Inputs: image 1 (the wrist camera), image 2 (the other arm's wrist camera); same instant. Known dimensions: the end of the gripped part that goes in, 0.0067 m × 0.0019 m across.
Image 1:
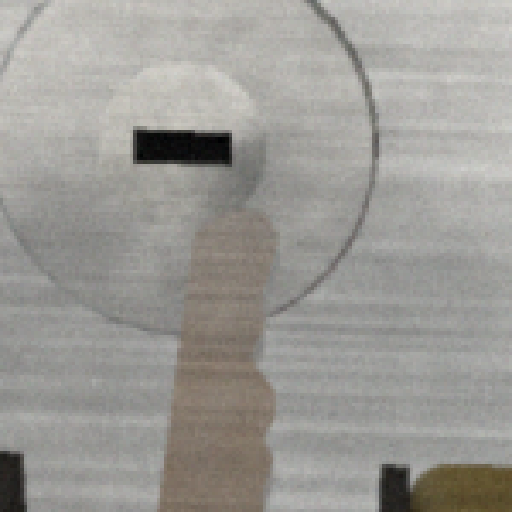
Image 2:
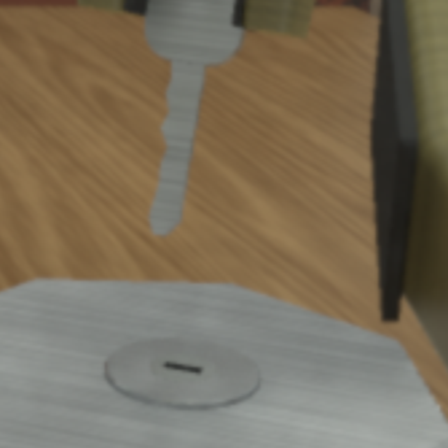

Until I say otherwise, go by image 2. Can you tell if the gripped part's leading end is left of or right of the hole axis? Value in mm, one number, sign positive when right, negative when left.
-6.2
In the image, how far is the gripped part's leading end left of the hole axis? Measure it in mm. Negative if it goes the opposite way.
6.2
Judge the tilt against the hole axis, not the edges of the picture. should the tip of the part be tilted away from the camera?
yes
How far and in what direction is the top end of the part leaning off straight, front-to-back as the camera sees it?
21° away from the camera
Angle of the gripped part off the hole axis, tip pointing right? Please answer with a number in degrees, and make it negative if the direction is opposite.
-5
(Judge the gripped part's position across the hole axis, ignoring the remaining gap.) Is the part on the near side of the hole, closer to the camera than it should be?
No
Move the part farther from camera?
No
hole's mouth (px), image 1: (182, 147)
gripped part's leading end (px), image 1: (247, 221)
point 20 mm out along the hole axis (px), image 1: (157, 204)
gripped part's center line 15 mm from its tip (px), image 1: (233, 358)
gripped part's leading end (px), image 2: (159, 235)
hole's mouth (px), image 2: (183, 368)
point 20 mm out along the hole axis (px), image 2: (191, 266)
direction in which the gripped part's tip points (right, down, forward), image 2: [-0.16, 0.97, -0.16]
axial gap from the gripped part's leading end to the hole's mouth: 25.0 mm
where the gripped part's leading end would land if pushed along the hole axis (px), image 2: (150, 362)
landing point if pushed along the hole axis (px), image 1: (267, 148)
